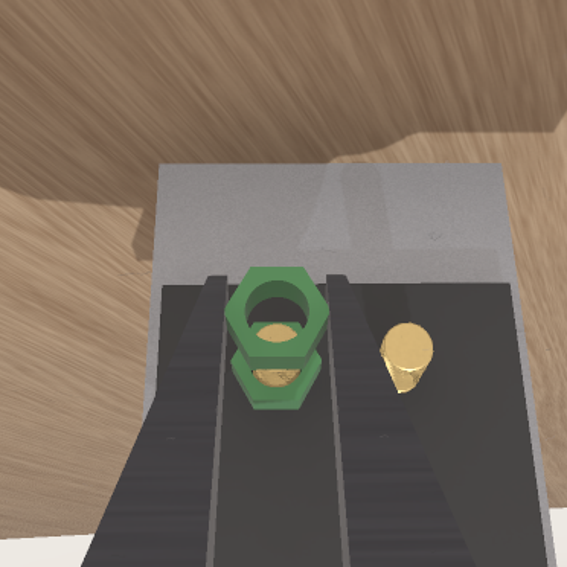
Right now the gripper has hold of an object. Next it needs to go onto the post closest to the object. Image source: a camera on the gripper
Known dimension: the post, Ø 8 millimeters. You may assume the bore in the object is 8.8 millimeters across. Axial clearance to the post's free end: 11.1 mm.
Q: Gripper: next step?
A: It's lined up and straight, so guide it straight on.
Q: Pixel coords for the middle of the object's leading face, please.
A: [277, 326]
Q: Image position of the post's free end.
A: [276, 347]
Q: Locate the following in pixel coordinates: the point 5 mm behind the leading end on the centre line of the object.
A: [277, 314]
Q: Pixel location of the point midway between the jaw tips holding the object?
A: [276, 285]
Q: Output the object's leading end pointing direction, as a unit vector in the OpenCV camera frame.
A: [-0.02, 0.46, 0.89]
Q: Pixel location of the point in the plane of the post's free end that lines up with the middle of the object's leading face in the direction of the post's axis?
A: [277, 348]
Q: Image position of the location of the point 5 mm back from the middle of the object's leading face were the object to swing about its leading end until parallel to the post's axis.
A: [277, 314]
